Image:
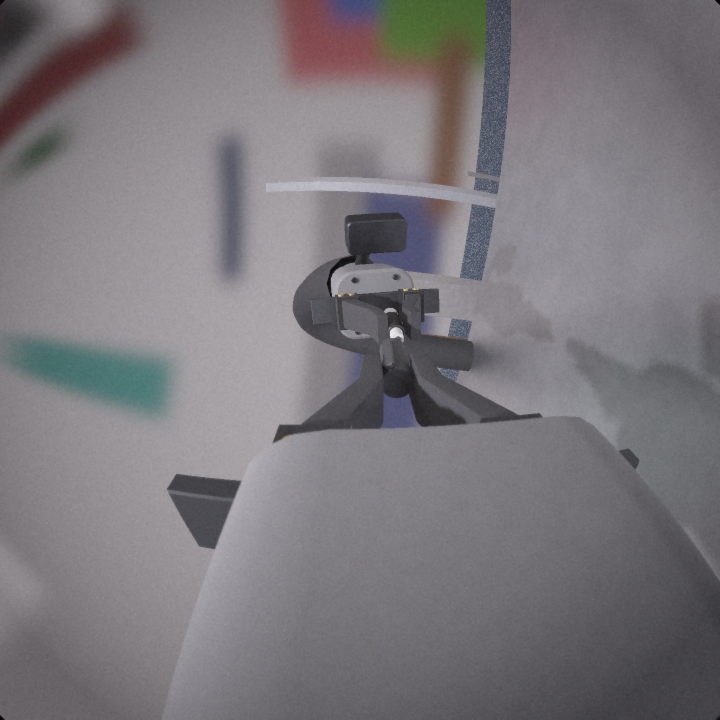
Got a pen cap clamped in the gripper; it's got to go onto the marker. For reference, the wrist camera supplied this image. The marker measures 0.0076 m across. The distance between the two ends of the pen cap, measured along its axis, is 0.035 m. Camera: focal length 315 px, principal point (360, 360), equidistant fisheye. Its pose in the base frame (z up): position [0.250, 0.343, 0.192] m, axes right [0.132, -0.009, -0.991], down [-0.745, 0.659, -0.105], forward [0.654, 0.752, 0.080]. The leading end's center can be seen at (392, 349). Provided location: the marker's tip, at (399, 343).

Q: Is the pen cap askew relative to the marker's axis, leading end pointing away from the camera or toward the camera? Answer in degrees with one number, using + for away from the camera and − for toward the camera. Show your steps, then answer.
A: Leading end at (392, 349)
30 mm back along its center line: (396, 378)
If it were straight, that would be at (398, 377)
The difference has a component of 0.6 px away from the camera
At about 2.41 px/mm, that's 0.6 / 2.41 = 0.2 mm
Its rear end leans asin(0.2 / 30) = 0° that way
Final answer: 0
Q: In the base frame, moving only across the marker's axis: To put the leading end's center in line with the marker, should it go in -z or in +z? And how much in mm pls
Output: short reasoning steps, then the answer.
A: Move right ≈ 4.1 mm, along [0.24, -0.27, -0.93]
Move away from the camera ≈ 6.6 mm, along [-0.39, 0.85, -0.35]
z: 4.1 × -0.93 + 6.6 × -0.35 = -6.1 mm
Final answer: -z, 6.1 mm
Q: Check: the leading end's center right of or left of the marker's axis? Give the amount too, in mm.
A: Left, 4.1 mm
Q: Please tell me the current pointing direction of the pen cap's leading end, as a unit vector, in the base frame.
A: [0.90, 0.43, 0.07]
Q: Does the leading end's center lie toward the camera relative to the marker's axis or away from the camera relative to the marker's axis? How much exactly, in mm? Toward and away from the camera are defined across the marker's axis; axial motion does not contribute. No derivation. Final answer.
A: Toward, 6.6 mm
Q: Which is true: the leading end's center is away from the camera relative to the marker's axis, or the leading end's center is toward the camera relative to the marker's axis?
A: Toward
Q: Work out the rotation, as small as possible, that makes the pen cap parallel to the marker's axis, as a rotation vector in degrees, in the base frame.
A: [1, -1, 1]
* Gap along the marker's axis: 23.8 mm
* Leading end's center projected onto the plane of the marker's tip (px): (388, 334)
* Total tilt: 2 degrees
